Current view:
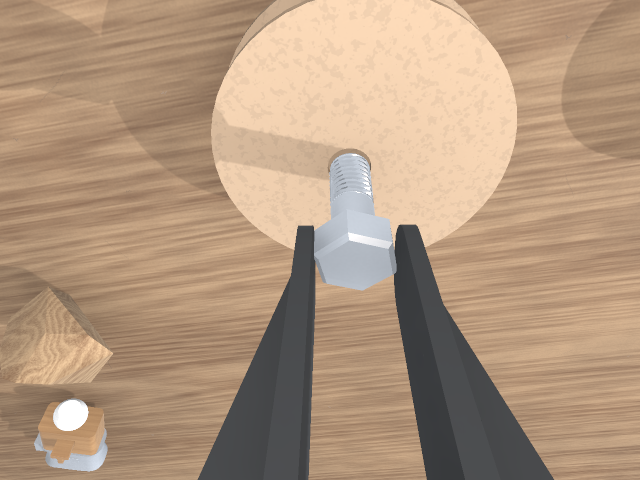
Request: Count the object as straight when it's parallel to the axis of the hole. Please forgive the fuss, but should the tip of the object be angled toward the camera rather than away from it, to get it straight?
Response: No
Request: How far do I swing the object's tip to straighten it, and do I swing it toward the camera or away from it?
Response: 5°, away from the camera
